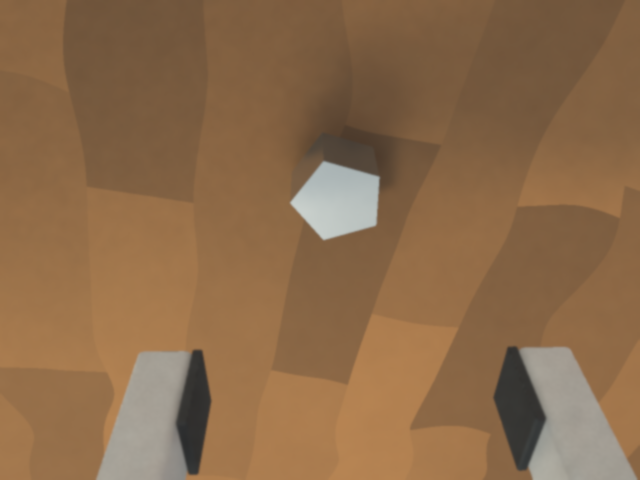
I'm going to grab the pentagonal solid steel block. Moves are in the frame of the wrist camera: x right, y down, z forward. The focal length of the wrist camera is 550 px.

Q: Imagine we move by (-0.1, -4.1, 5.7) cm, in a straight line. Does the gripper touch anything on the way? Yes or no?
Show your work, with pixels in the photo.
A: Path of the gripper's tip: (353, 373) to (341, 220)
Height above the table: 10.6 cm to 3.5 cm
Nothing is in the way.
Answer: No

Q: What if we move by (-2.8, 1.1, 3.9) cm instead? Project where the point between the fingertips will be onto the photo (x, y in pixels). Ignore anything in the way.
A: (260, 380)

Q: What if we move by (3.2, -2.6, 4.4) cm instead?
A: (440, 263)

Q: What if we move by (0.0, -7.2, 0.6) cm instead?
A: (352, 98)

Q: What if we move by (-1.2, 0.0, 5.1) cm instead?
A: (310, 338)

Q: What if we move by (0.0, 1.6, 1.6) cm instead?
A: (350, 415)

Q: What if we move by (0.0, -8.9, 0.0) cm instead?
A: (354, 25)
